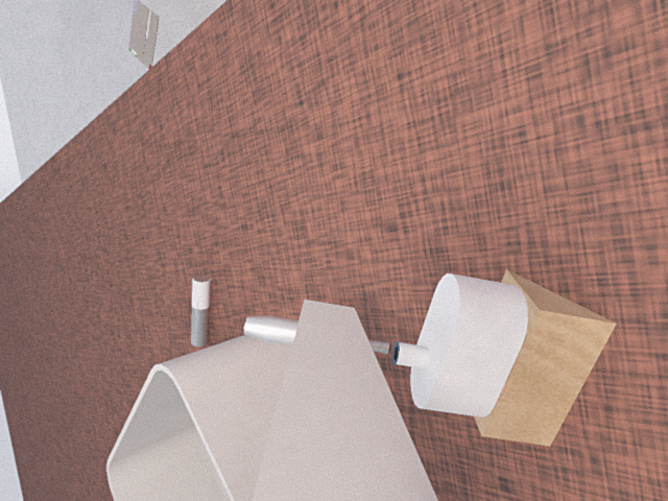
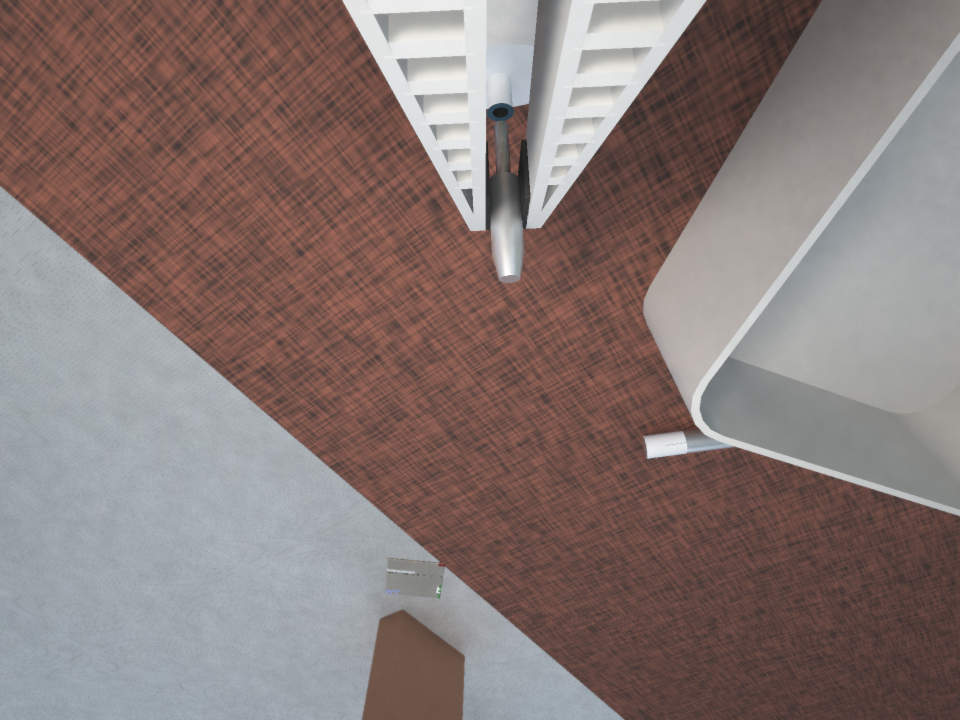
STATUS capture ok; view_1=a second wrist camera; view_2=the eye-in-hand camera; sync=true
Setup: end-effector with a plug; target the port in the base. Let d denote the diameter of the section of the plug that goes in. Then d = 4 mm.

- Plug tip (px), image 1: [389, 347]
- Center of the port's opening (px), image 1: [395, 353]
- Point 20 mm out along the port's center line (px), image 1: [334, 343]
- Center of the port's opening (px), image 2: [500, 112]
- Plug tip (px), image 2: [500, 123]
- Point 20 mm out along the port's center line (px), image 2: [504, 177]
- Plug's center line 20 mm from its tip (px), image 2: [504, 187]
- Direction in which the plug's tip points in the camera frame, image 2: [-0.04, -0.97, 0.24]
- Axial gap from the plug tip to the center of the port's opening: 1.9 mm
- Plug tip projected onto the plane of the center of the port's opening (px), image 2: [500, 117]
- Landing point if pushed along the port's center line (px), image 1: [395, 348]

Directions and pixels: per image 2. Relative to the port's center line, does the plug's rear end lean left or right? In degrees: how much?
0.0°

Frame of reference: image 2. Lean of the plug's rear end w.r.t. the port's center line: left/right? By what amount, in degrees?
0.0°

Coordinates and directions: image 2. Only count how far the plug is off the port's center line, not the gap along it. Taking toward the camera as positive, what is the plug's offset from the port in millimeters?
-2.2 mm

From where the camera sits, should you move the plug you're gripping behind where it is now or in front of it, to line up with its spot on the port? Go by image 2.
In front

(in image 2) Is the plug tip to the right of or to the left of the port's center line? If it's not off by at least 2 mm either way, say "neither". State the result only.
neither
